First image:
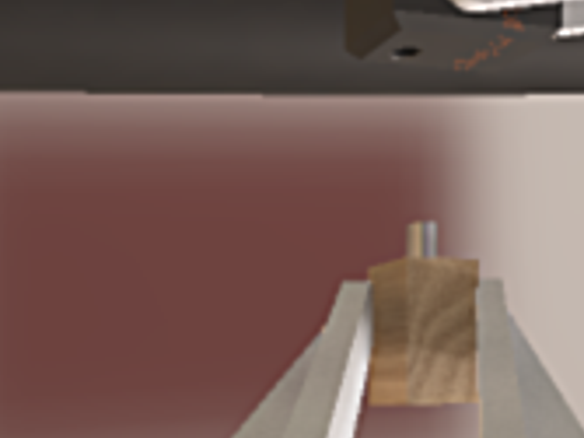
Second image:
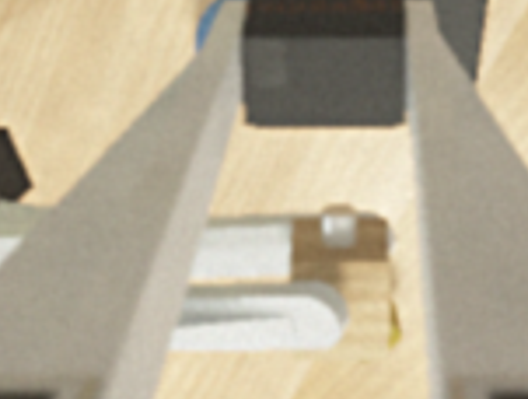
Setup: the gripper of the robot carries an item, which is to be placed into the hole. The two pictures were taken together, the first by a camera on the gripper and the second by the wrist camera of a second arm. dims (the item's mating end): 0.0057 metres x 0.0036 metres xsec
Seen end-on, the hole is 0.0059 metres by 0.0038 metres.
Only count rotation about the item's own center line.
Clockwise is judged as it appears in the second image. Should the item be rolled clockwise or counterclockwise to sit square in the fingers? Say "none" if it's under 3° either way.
Clockwise

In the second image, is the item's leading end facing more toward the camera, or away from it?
Toward

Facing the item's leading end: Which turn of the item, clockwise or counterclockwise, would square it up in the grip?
Clockwise

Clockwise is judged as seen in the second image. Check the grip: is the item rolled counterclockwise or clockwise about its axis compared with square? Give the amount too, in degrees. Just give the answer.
Counterclockwise, 23.7°
